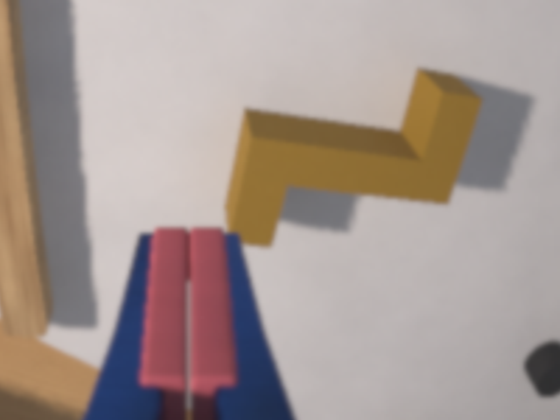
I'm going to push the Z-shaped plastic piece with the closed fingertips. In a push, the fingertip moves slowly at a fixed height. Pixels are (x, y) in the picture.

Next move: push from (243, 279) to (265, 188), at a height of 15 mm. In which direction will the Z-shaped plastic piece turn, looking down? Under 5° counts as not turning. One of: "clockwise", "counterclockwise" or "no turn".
clockwise
